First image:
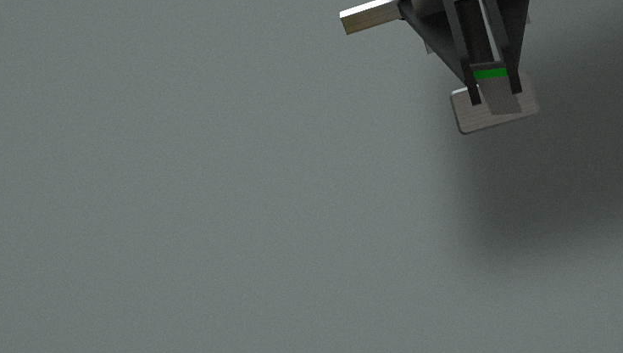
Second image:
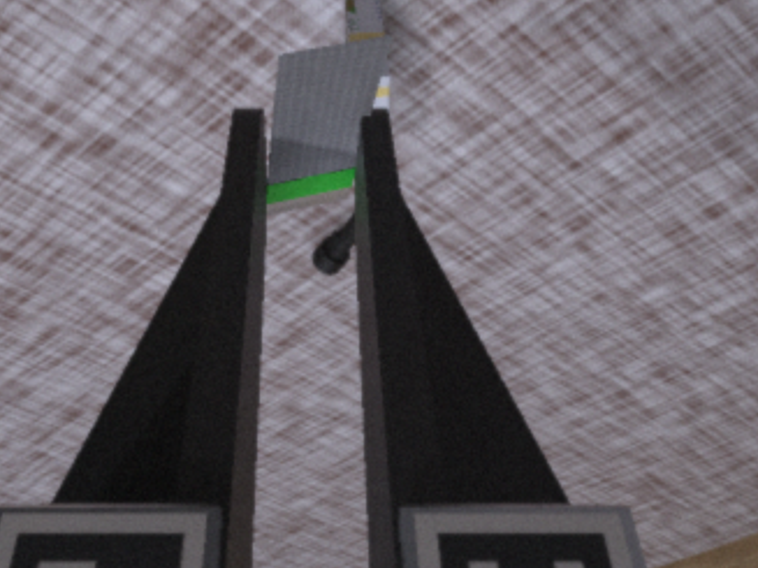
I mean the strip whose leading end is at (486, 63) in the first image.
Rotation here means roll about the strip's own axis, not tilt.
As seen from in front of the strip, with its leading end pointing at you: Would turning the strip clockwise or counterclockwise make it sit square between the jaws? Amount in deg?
15 deg counterclockwise

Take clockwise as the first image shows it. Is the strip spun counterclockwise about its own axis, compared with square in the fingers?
No

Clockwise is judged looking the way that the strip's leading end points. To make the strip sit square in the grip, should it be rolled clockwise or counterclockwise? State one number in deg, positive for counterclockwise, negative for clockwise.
-15
